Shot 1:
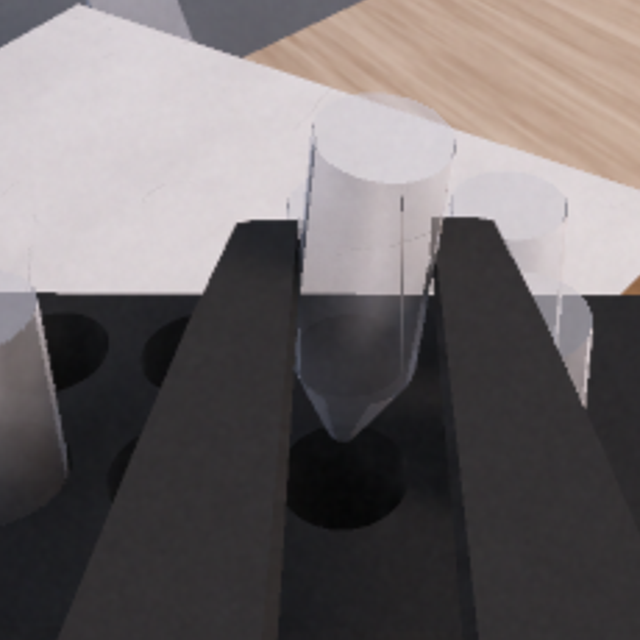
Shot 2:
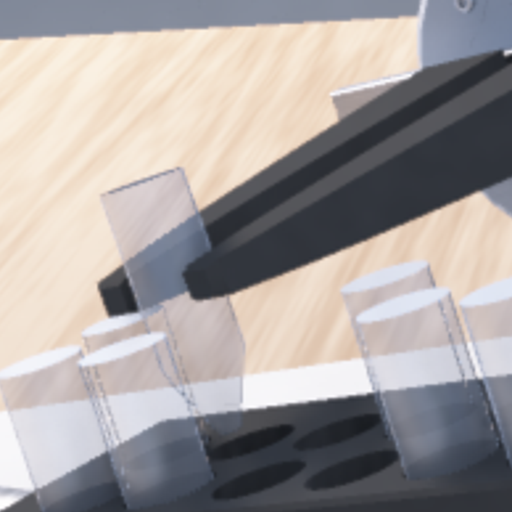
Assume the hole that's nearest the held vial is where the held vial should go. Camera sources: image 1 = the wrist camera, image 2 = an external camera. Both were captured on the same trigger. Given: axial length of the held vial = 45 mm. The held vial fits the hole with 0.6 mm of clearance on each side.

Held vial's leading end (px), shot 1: (342, 428)
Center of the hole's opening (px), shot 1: (343, 474)
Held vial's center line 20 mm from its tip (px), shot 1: (359, 311)
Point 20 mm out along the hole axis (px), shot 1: (338, 346)
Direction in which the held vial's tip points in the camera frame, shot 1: [-0.10, 0.84, 0.53]
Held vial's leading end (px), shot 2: (230, 432)
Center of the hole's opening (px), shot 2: (250, 442)
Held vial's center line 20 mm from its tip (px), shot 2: (190, 320)
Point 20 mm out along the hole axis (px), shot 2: (214, 332)
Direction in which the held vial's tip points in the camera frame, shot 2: [0.34, 0.94, 0.00]
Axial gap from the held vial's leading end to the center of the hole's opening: 3.5 mm
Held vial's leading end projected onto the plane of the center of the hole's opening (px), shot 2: (236, 451)
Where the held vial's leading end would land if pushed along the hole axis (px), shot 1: (343, 449)

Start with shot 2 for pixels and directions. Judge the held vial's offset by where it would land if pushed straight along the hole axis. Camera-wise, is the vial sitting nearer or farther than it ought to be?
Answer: nearer

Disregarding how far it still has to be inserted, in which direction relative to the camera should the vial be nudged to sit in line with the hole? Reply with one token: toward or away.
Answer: away

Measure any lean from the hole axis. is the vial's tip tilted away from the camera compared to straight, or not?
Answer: no

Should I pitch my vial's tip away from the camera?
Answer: Yes.

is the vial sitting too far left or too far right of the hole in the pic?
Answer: too far left

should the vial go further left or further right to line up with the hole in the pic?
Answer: further right

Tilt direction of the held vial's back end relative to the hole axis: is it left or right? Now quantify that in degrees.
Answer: 1° left

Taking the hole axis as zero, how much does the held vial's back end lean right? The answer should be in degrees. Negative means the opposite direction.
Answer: -1
